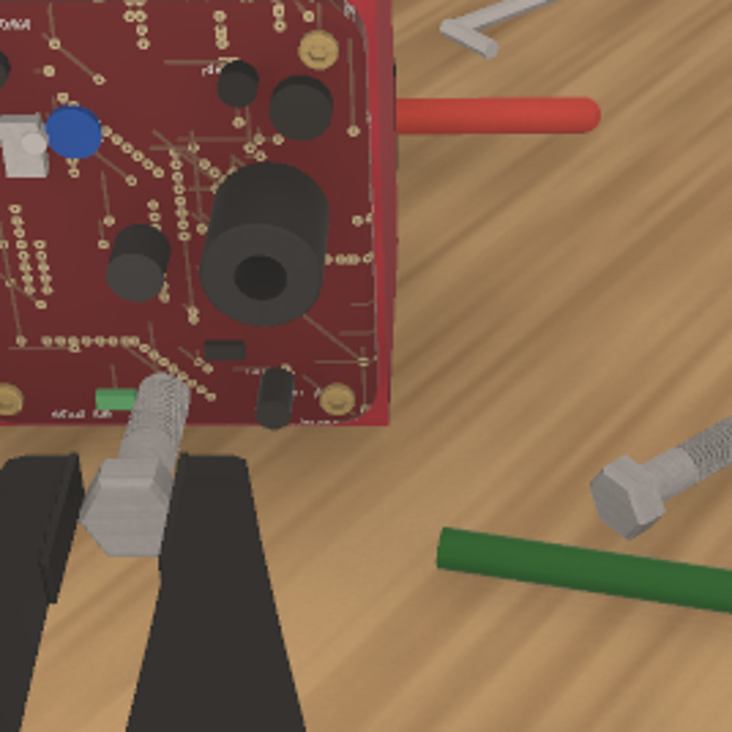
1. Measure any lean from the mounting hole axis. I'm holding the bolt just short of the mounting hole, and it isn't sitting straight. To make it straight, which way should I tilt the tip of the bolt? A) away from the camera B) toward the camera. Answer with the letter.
B
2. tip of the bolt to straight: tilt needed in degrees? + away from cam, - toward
-6.1°
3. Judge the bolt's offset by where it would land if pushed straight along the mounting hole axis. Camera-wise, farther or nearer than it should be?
Farther
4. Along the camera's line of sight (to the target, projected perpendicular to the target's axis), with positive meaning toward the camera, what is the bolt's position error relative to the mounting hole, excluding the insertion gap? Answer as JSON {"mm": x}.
{"mm": -2.5}
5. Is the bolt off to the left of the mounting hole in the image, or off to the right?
It's off to the left.
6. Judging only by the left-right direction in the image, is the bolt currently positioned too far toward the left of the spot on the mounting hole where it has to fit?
Yes
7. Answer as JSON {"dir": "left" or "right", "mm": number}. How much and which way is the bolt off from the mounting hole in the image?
{"dir": "left", "mm": 8.3}
